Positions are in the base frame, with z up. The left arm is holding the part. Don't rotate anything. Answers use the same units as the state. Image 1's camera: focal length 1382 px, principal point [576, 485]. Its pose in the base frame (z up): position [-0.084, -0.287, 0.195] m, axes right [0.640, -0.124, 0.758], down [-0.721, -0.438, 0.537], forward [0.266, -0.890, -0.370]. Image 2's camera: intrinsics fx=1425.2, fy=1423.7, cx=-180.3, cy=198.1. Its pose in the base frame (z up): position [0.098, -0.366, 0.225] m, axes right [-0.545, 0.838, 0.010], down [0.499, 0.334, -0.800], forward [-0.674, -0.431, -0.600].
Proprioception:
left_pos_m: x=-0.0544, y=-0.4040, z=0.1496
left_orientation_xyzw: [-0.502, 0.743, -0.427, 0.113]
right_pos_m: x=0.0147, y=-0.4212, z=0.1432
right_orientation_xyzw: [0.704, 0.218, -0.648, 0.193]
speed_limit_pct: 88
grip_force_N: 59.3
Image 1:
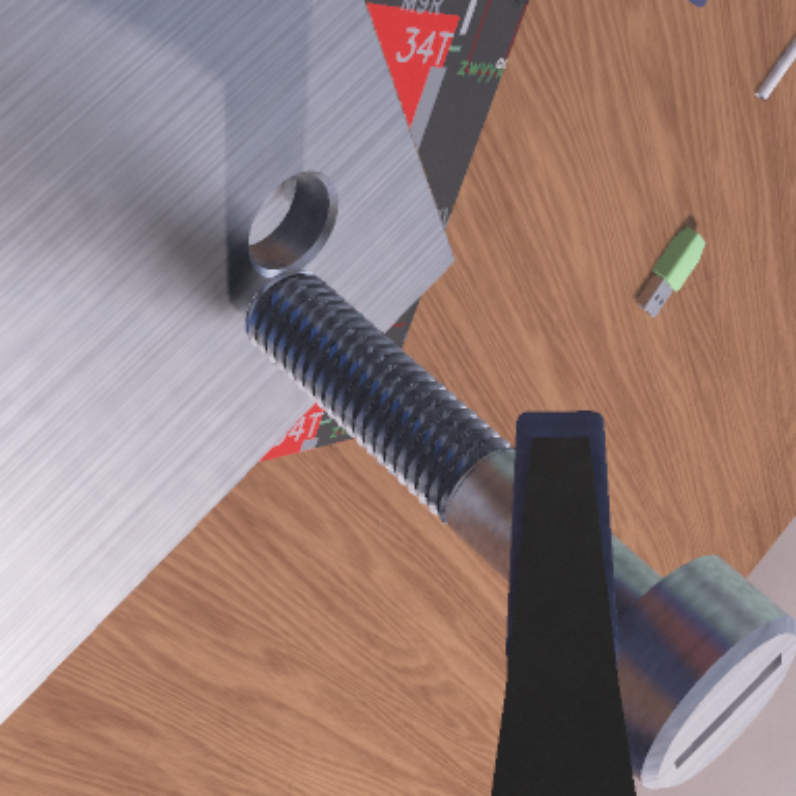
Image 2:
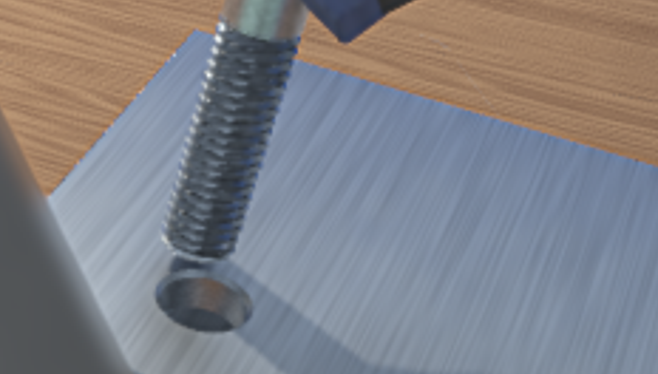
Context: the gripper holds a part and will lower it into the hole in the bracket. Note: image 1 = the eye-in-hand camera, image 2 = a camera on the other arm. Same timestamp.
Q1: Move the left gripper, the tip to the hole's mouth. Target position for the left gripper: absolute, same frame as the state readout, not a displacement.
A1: x=-0.0476, y=-0.3999, z=0.1464
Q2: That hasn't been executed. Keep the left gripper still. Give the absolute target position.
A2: x=-0.0544, y=-0.4040, z=0.1496
